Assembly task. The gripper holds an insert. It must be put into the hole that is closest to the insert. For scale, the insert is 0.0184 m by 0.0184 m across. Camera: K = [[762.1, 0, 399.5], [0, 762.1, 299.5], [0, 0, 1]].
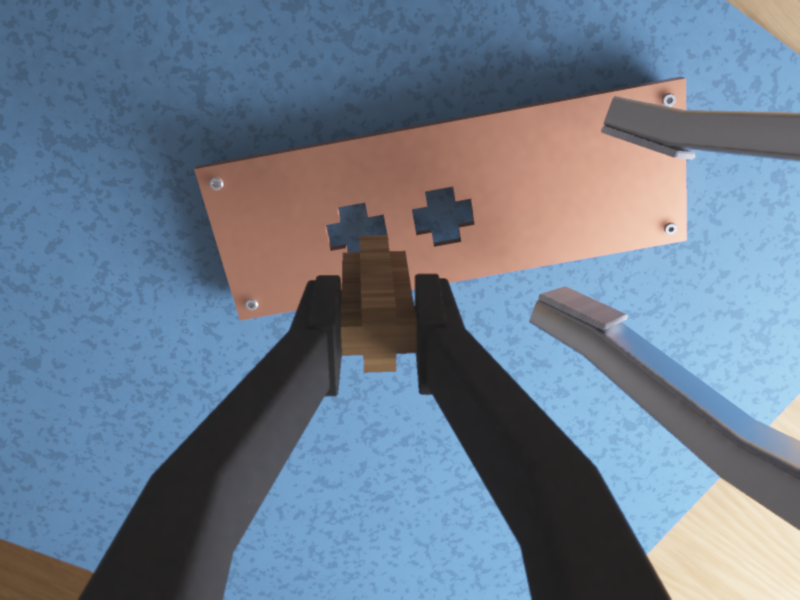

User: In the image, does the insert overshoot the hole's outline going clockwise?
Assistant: Yes.
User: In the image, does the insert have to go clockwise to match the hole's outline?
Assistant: No.
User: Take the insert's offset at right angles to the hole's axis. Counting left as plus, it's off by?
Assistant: -5.0 mm
